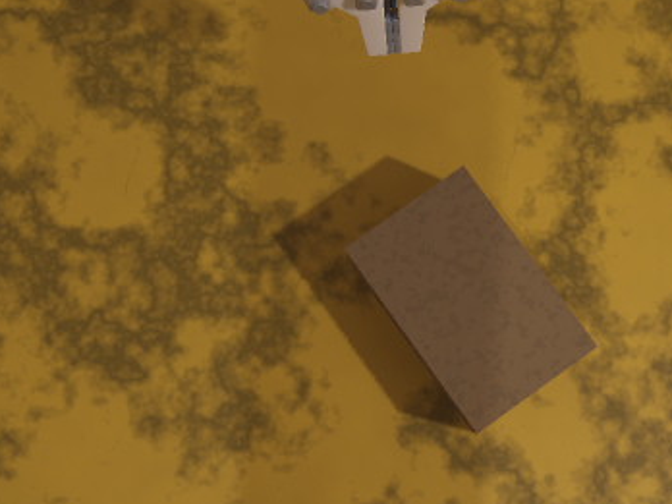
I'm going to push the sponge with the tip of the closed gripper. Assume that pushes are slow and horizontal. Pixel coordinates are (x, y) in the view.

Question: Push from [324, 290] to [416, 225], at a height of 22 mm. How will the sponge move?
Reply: It slides, and turns clockwise by about 30° (seen from above).

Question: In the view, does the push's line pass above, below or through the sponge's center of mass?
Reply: Above it

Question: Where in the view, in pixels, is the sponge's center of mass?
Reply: [467, 302]

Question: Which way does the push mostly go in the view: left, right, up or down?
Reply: right
